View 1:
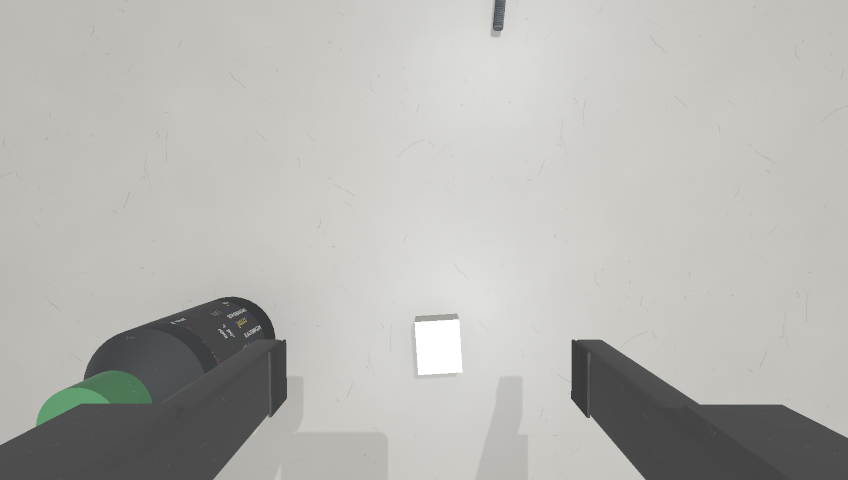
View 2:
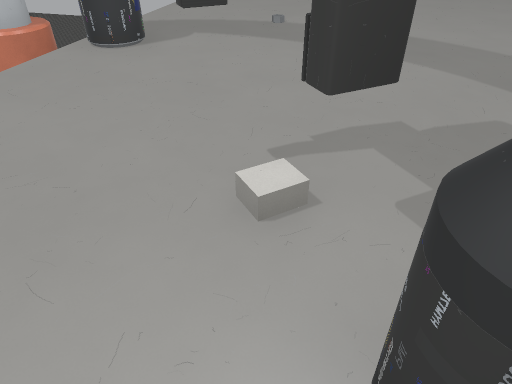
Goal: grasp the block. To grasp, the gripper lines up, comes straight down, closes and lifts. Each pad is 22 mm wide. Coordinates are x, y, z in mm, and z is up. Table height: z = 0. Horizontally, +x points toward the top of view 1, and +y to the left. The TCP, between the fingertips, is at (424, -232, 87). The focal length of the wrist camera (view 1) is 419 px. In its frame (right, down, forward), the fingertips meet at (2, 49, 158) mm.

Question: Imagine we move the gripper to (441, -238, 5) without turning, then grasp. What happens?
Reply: The fingers miss it, and close on air.

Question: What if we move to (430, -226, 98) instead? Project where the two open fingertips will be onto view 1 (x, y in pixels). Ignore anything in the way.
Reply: (257, 364) and (564, 364)

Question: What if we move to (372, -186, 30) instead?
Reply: (235, 429) and (441, 430)

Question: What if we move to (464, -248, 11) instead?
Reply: (359, 250) and (553, 250)

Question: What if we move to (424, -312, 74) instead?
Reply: (493, 359) and (759, 359)

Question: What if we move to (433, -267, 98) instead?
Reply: (375, 355) and (684, 355)
